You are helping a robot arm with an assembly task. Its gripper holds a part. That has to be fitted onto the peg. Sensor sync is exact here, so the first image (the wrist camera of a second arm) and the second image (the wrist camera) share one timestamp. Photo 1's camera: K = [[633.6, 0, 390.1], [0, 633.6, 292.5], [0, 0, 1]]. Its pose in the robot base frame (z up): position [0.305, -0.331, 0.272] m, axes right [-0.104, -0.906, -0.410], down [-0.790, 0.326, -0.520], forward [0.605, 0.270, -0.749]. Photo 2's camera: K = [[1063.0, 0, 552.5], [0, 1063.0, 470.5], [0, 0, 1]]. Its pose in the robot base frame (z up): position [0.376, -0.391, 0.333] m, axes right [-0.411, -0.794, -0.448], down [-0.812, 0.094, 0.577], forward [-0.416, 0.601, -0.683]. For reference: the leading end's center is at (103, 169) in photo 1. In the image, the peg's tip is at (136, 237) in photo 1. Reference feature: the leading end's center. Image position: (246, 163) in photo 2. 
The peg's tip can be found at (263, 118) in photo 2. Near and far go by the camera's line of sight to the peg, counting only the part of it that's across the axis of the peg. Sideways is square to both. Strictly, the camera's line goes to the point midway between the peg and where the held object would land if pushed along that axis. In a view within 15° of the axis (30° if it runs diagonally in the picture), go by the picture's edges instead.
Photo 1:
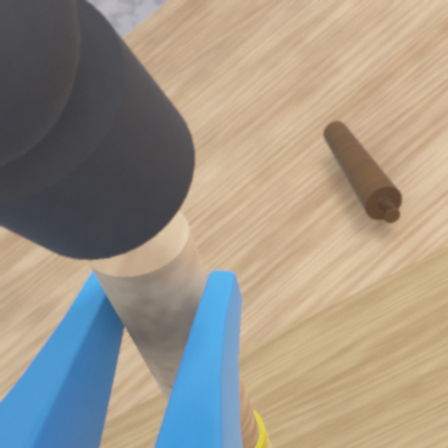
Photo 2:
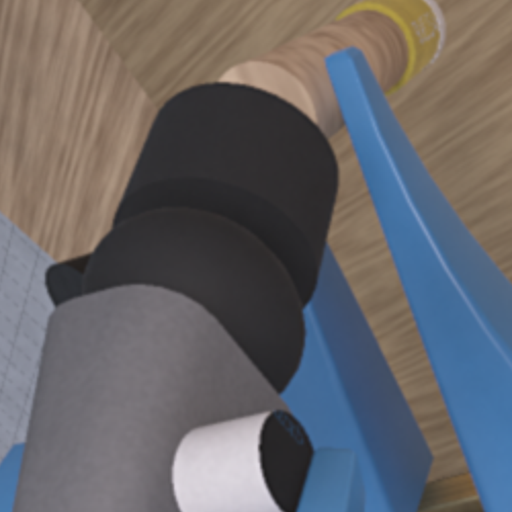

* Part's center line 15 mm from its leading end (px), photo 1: (25, 105)
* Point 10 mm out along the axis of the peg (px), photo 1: (113, 186)
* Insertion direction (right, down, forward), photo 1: [-0.01, 0.61, 0.79]
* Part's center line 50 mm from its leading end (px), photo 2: (147, 479)
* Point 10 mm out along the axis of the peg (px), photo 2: (239, 133)
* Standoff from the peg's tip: 15.6 mm
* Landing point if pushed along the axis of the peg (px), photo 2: (282, 137)
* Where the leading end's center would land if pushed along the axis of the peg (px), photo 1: (141, 253)
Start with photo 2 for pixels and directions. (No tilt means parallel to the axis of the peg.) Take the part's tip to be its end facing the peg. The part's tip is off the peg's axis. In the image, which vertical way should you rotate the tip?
Down
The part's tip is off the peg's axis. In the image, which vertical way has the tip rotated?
Up
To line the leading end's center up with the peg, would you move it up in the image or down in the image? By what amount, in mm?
Up, 2.5 mm
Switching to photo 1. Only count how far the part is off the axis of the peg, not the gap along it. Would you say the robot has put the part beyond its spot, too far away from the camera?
No
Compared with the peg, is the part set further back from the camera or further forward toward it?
Further forward
